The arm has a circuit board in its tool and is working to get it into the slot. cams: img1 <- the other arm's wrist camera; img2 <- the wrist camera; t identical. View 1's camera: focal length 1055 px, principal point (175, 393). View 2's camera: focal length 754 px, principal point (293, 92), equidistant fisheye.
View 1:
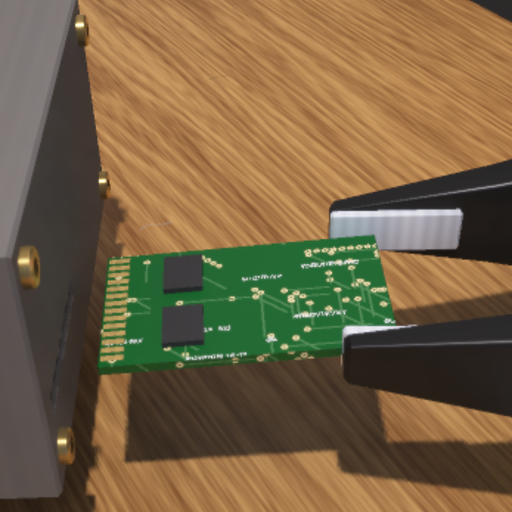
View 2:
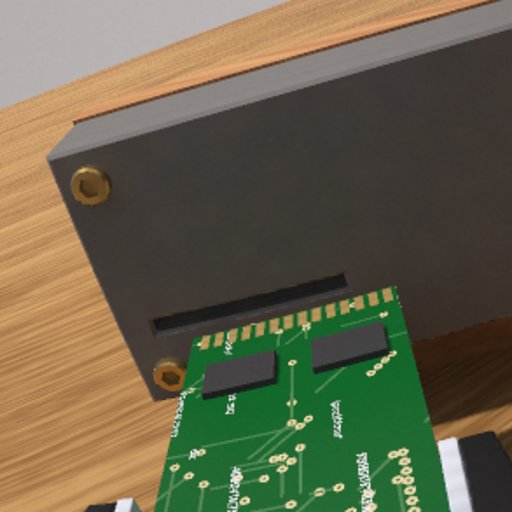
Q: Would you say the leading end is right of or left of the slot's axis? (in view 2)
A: Right

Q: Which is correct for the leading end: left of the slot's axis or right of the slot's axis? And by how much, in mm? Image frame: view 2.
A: Right, 7 mm

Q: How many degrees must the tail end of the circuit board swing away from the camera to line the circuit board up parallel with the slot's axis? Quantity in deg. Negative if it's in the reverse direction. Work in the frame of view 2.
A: +2

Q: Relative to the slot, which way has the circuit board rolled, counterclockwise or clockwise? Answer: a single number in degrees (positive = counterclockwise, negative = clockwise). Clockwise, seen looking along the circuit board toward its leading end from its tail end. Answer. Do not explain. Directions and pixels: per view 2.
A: +1

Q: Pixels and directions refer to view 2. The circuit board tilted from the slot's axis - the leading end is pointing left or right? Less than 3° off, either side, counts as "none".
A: none

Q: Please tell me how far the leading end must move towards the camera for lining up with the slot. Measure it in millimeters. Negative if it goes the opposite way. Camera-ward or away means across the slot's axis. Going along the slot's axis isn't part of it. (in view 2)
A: -2

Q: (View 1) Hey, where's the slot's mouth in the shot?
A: (63, 341)

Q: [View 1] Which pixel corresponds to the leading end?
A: (103, 313)

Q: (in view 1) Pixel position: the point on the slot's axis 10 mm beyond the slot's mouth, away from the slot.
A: (125, 338)

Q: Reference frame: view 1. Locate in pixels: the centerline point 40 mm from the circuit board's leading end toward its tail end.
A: (348, 292)

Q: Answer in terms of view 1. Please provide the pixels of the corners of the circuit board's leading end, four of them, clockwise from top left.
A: (107, 258), (109, 265), (98, 375), (97, 367)

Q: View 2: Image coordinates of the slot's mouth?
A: (247, 306)

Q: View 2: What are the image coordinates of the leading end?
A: (294, 317)

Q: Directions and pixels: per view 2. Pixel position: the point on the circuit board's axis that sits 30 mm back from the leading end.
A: (293, 456)

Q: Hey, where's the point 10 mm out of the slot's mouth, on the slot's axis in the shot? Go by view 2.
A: (243, 344)

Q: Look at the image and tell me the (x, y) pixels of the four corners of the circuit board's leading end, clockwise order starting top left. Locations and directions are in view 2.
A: (193, 337), (394, 284), (397, 294), (197, 346)

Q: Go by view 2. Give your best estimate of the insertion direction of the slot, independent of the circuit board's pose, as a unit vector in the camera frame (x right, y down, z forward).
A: [0.01, -0.26, 0.97]

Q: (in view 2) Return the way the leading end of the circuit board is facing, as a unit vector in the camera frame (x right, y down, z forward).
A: [0.00, -0.22, 0.98]

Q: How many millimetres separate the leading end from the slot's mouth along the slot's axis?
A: 6 mm

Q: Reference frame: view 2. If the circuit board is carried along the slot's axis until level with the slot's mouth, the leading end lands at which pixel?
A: (294, 296)

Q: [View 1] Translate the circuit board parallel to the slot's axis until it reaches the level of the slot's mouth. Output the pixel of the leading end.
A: (67, 315)

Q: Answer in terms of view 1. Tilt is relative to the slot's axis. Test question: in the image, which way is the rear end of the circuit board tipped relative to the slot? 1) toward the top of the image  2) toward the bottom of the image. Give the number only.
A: 1
